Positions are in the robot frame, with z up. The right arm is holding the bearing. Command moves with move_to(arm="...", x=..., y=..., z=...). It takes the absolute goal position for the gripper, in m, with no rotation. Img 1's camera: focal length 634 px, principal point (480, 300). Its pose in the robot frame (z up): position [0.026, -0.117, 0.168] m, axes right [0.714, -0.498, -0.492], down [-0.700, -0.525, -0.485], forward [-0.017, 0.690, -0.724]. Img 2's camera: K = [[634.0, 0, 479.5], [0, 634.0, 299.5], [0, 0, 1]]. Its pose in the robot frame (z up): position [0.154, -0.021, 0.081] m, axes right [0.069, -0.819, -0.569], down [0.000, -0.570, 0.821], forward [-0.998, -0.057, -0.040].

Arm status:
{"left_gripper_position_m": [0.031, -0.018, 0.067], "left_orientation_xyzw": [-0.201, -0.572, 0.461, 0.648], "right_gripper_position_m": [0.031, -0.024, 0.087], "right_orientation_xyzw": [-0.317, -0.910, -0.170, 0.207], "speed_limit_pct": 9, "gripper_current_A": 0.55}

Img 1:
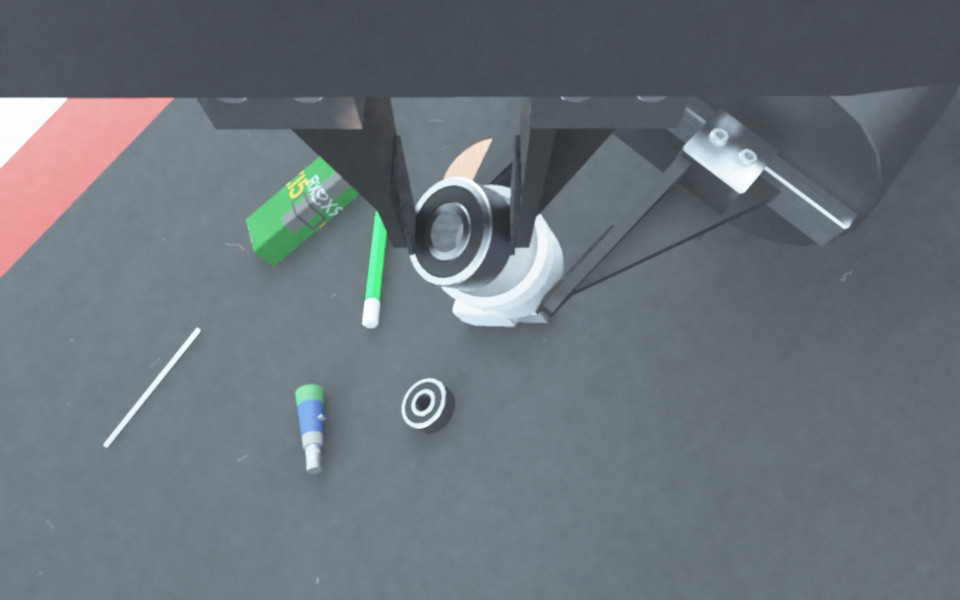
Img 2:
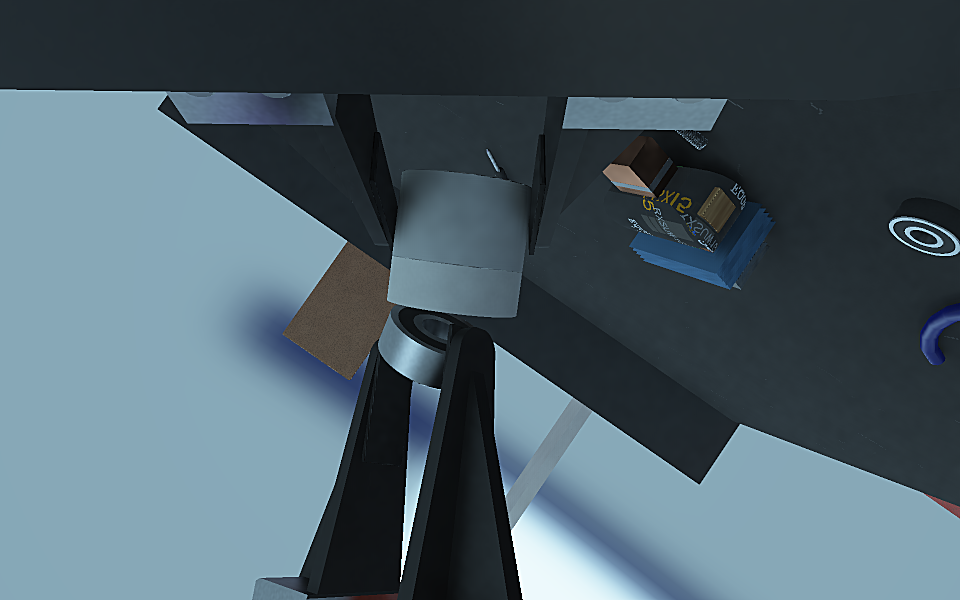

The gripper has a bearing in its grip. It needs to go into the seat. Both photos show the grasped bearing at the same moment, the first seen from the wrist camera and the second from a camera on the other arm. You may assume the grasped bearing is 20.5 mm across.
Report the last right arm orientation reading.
[-0.317, -0.910, -0.170, 0.207]
